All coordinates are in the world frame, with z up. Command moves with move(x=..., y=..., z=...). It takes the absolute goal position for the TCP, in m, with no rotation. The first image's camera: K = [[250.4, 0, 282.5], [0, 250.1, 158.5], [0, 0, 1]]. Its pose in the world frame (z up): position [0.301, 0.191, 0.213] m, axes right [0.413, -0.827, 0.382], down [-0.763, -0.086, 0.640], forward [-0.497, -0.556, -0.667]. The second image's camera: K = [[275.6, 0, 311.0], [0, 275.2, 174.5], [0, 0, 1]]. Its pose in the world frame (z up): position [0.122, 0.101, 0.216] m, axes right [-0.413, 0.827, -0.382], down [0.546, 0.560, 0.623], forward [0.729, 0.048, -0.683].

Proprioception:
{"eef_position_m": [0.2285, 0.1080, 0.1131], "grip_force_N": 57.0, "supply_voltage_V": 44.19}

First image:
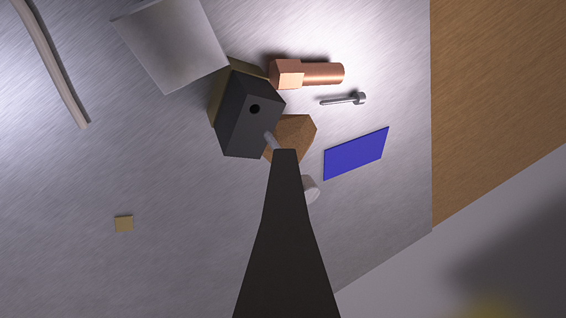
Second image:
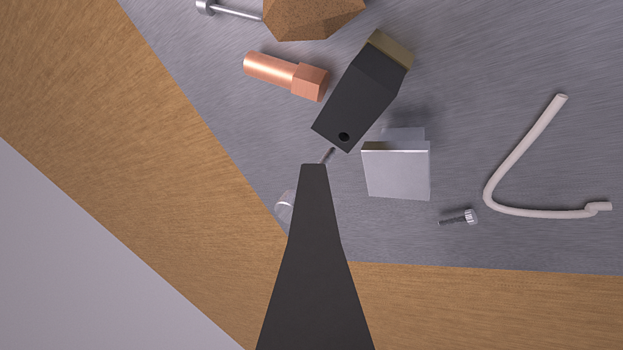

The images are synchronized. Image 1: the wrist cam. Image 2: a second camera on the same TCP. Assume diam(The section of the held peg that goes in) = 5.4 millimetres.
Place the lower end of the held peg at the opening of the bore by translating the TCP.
move(x=0.2328, y=0.1104, z=0.0918)
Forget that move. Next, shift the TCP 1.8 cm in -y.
move(x=0.2285, y=0.0900, z=0.1131)
